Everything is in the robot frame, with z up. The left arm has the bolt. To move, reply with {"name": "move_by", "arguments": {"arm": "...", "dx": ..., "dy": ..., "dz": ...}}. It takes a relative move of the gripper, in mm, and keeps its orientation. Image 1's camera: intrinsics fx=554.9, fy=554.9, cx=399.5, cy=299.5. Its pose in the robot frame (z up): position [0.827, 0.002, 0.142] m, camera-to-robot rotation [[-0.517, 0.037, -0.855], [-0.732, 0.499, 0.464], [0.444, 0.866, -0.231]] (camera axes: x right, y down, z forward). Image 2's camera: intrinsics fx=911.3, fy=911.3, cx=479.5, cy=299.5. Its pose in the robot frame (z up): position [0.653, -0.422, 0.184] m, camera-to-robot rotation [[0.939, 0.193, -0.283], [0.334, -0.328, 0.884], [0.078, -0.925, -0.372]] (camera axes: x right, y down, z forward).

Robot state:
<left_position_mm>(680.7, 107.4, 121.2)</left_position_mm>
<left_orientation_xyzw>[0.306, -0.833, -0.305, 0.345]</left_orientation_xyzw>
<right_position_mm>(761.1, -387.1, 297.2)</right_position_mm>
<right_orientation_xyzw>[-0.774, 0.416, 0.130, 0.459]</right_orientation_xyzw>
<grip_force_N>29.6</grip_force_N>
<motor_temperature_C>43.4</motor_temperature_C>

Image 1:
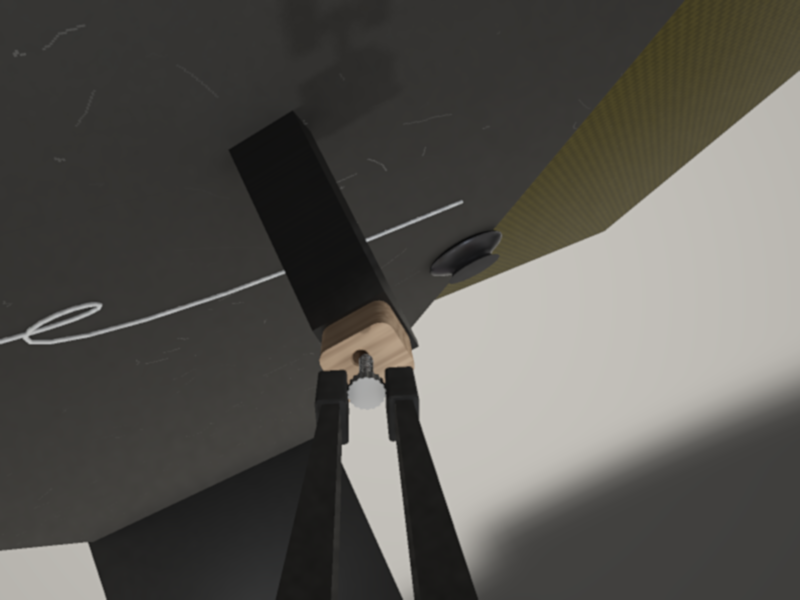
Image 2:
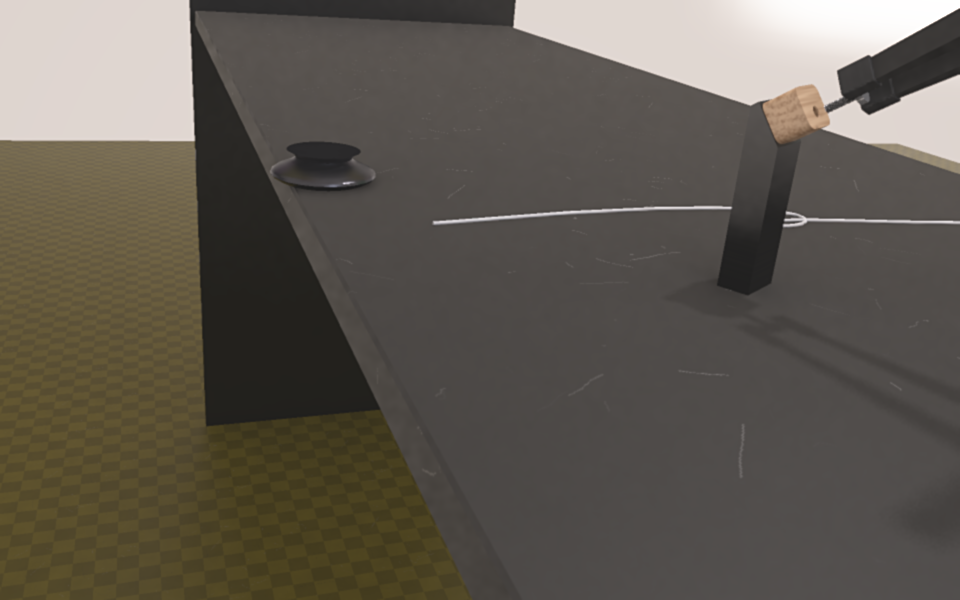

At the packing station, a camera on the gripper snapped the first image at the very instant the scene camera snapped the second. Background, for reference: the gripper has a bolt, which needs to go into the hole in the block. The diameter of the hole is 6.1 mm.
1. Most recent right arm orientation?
[-0.774, 0.416, 0.130, 0.459]
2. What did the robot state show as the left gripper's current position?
(680.7, 107.4, 121.2)
